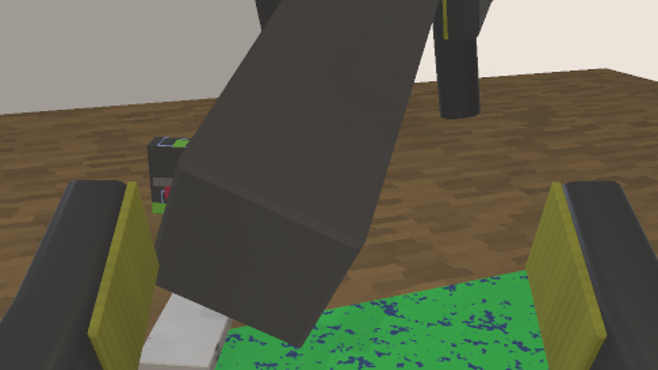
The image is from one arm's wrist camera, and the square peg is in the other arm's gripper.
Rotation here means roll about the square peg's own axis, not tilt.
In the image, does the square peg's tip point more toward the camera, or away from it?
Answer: toward
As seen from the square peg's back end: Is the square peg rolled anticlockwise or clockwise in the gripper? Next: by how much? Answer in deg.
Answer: anticlockwise, 29°
